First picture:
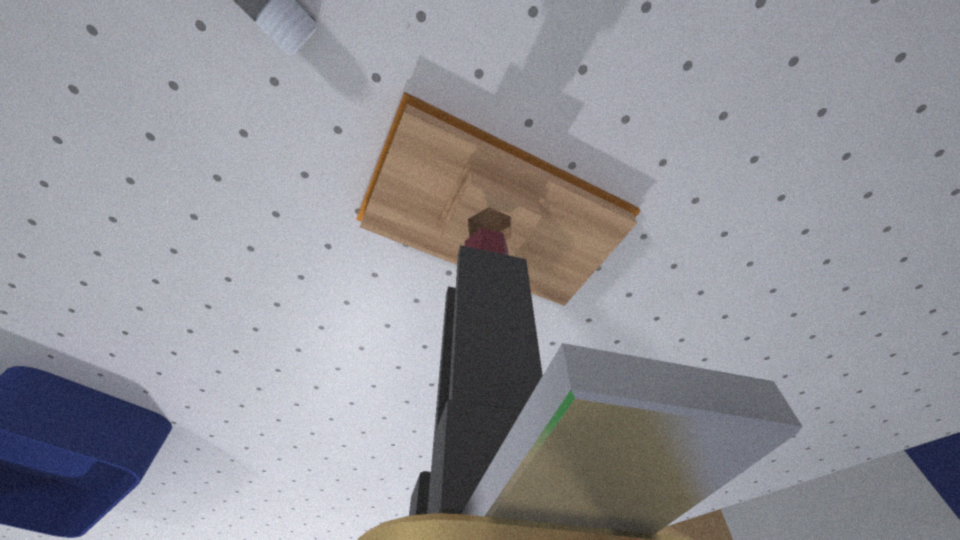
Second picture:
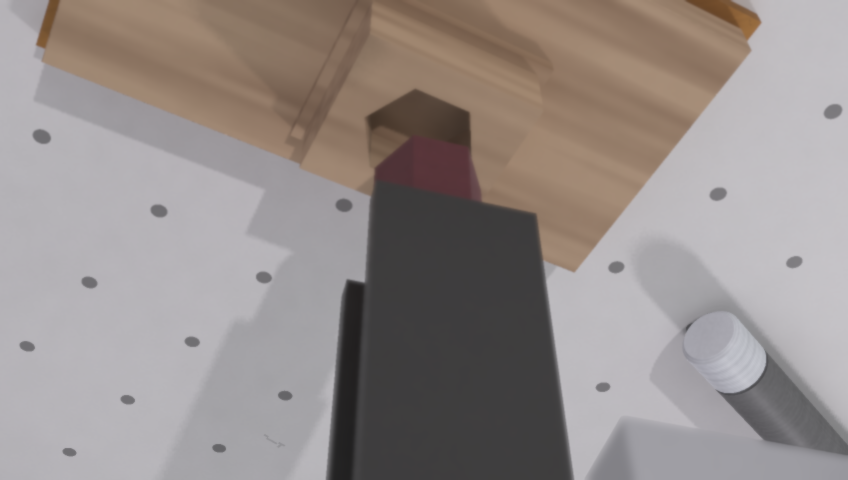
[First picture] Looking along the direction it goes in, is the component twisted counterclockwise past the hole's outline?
Yes.
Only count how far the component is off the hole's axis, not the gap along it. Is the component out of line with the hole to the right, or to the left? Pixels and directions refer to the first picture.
left
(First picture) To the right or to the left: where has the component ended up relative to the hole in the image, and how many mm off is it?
To the left, 1.5 mm
